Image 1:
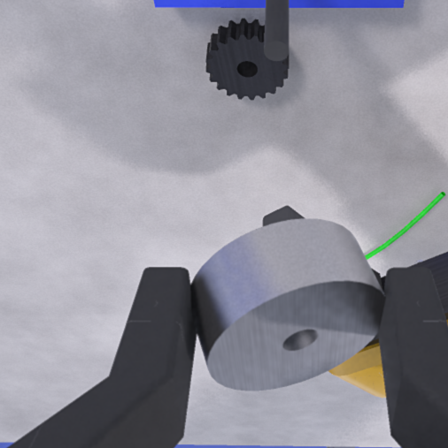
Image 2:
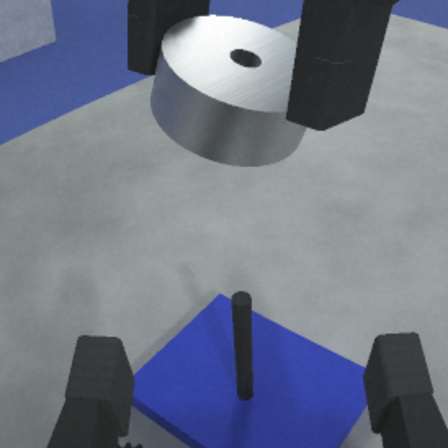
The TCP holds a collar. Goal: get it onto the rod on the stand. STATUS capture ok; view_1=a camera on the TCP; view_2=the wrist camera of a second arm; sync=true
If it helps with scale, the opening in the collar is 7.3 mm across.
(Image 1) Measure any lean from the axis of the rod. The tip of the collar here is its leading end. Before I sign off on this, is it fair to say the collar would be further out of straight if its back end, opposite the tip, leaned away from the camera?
No
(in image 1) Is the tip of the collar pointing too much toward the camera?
No
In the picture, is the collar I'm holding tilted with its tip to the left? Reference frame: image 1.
Yes
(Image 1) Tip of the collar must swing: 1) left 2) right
2
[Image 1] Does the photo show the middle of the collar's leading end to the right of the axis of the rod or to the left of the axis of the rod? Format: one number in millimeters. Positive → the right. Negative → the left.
+1
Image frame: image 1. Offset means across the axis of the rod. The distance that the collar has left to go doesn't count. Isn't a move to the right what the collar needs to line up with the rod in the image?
No
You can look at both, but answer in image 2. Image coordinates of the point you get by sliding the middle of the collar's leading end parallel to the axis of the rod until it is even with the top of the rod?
(236, 306)
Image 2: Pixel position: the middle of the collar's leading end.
(227, 112)
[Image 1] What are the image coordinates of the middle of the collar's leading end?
(275, 278)
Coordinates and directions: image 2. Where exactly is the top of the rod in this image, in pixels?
(241, 298)
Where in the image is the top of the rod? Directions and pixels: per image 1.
(276, 51)
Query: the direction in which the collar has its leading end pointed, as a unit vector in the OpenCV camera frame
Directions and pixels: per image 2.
[-0.30, 0.68, 0.67]
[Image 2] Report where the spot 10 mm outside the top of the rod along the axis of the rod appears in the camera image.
(240, 276)
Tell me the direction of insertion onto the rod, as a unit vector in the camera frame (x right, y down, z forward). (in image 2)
[-0.01, 0.82, 0.58]
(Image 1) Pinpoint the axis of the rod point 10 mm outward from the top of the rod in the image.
(275, 77)
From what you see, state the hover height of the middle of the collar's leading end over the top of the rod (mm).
67 mm
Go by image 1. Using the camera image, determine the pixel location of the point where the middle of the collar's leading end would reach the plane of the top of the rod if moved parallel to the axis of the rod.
(279, 62)
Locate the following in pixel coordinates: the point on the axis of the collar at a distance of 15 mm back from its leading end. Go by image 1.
(300, 338)
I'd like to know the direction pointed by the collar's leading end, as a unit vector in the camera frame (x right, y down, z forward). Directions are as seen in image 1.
[-0.34, -0.75, 0.56]
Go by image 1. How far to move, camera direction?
4 mm toward the camera.
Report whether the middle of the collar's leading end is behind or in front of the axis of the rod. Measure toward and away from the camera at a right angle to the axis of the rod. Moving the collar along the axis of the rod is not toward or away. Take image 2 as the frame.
In front
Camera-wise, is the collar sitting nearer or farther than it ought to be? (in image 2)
nearer
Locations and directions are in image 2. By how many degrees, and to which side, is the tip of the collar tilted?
16.0° to the left
